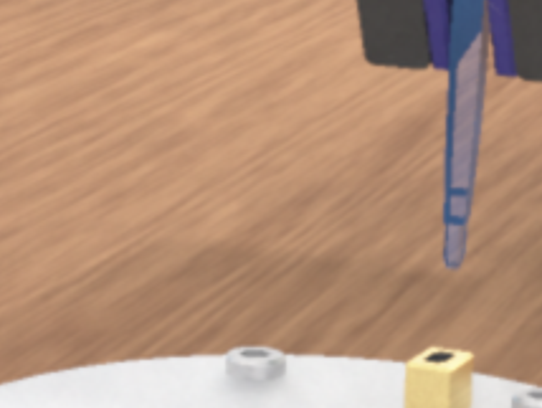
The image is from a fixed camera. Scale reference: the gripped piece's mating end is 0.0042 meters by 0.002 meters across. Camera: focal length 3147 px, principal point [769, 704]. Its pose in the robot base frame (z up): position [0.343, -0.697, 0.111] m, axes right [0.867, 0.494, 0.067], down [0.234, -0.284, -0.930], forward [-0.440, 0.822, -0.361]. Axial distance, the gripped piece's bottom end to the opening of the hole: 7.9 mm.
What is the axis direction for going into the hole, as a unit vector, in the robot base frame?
[0.00, 0.00, -1.00]

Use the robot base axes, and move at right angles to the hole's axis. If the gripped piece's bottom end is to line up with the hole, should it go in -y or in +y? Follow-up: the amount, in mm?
-y, 6 mm

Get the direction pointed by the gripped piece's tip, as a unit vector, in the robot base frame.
[-0.04, -0.01, -1.00]

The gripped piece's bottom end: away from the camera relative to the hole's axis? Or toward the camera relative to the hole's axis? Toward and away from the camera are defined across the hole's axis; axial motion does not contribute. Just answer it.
away

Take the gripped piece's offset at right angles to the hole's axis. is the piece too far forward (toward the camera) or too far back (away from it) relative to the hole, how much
too far back, 7 mm

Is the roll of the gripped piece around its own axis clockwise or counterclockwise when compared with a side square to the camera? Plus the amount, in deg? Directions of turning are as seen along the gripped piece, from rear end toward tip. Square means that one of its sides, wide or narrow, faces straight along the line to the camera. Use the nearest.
Hard to tell from this view: somewhere between 19 degrees clockwise and 11 degrees counterclockwise. I'd look again from closer, or from another side.

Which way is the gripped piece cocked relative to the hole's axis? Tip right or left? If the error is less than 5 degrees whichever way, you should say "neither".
neither

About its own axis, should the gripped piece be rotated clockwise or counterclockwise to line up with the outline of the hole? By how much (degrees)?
Hard to tell from this view: probably between 20 degrees clockwise and 9 degrees counterclockwise. I'd look again from closer, or from another side.
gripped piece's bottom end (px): [453, 266]
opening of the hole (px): [439, 357]
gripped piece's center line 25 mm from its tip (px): [471, 25]
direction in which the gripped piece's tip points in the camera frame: [-0.11, 0.92, 0.37]
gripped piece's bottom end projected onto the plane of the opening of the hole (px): [451, 339]
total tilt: 3 degrees
